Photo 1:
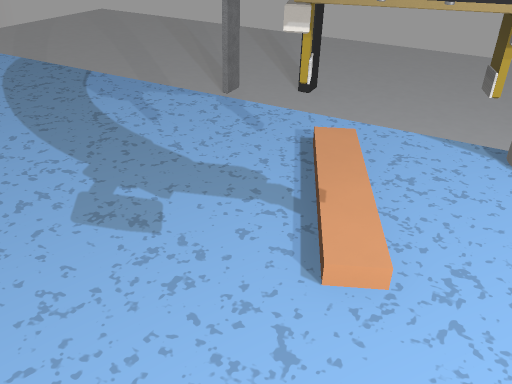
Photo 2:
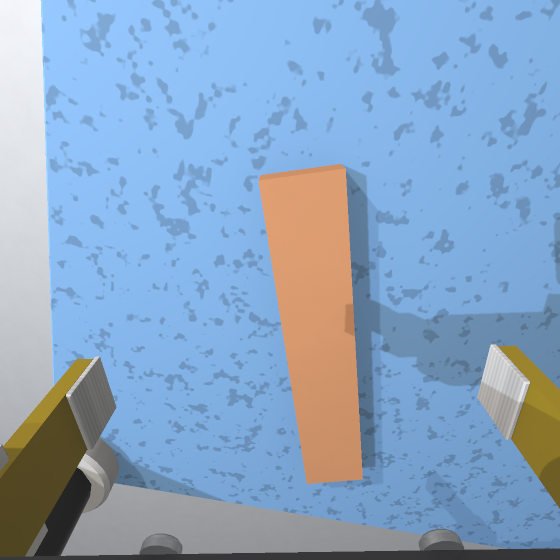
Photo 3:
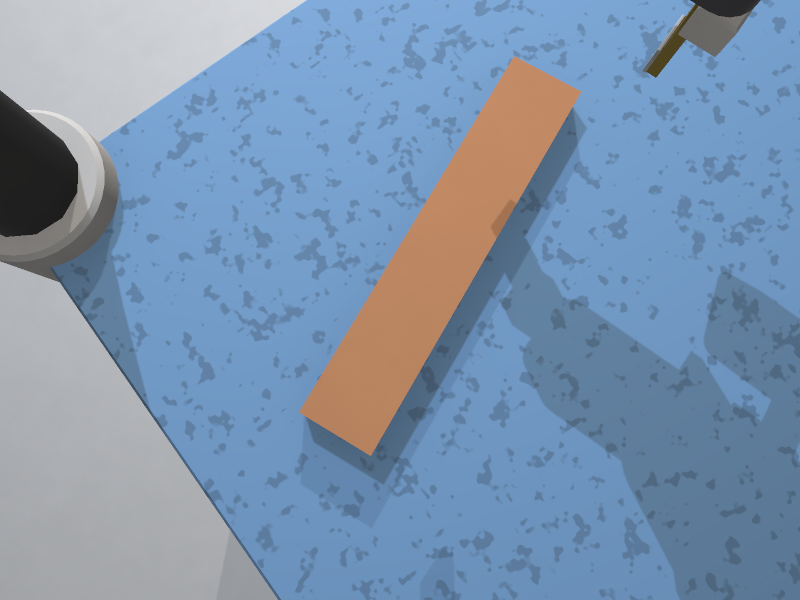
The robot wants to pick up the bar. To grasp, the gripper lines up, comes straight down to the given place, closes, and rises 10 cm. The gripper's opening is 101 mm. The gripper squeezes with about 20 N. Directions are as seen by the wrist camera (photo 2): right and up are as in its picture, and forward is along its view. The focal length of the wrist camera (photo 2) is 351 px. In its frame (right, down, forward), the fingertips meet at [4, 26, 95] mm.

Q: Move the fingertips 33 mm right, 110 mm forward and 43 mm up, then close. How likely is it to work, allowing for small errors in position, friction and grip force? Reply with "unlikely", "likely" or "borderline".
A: likely
